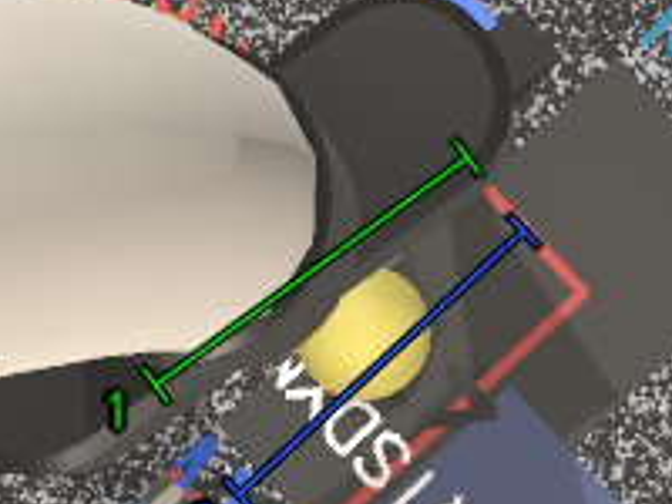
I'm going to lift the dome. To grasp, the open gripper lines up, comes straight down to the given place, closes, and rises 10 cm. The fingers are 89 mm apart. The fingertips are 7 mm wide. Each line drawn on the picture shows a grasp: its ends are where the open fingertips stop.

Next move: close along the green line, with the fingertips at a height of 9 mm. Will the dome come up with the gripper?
No.
